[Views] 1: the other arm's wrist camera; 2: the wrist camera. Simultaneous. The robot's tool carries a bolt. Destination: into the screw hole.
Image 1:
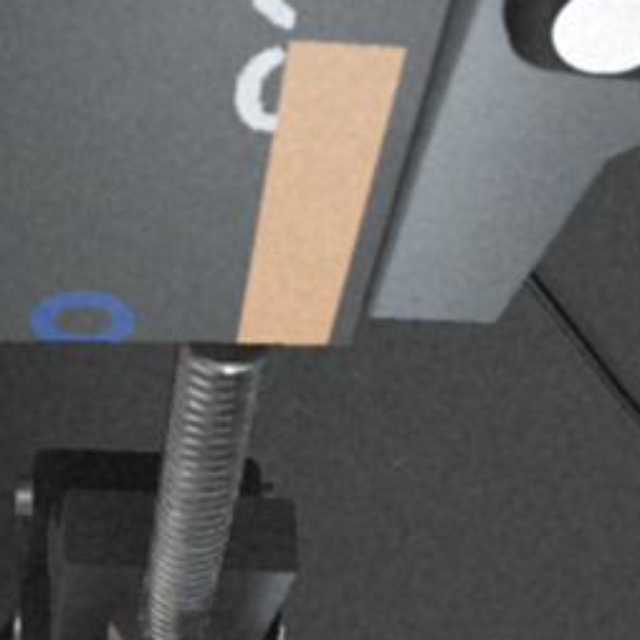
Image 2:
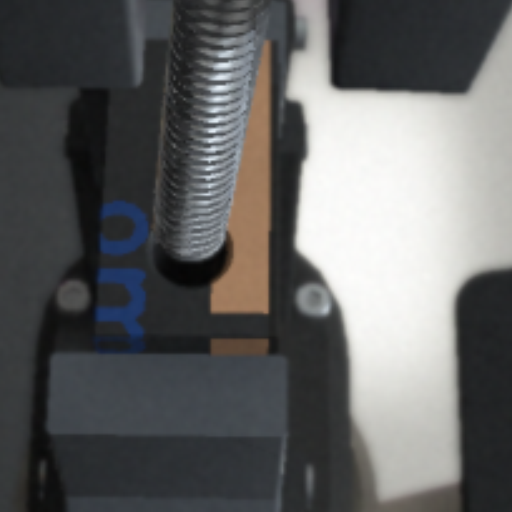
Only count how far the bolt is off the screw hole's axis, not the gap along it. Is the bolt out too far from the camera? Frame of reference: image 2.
No

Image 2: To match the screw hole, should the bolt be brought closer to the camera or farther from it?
Farther

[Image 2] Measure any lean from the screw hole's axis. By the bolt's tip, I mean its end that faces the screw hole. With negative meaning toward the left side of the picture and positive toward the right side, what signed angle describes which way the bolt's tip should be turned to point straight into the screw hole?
+5°

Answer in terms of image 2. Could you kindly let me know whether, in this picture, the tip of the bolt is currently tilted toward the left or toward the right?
The tip is tilted toward the left.
